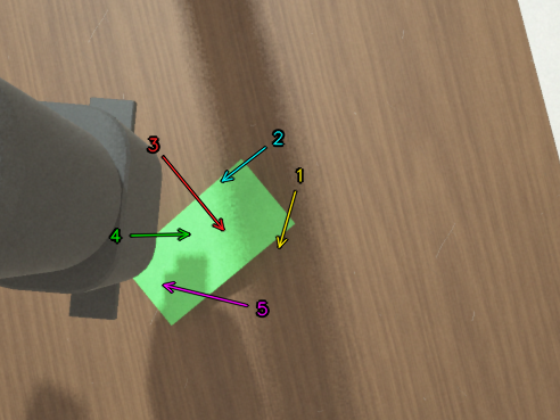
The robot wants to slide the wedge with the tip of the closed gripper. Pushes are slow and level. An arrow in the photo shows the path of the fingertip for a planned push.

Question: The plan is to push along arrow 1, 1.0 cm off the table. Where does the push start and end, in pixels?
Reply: From (295, 191) to (279, 246)

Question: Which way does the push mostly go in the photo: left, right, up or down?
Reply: down

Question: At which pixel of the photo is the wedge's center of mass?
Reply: (223, 231)

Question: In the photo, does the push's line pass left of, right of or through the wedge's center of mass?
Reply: Right of it

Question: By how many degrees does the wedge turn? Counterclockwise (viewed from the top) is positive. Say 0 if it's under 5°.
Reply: -26
